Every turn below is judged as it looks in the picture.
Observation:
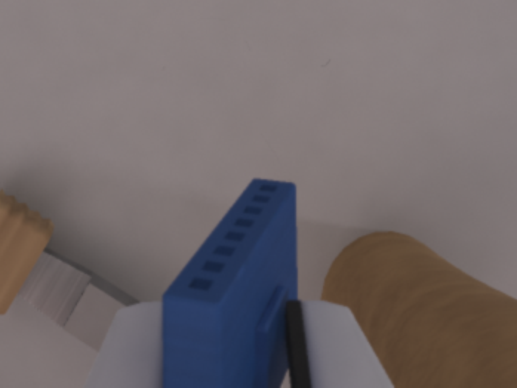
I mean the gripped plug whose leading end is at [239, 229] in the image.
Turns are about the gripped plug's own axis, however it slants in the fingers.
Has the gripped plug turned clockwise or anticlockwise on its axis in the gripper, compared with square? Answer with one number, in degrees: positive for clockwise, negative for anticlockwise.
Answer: 20
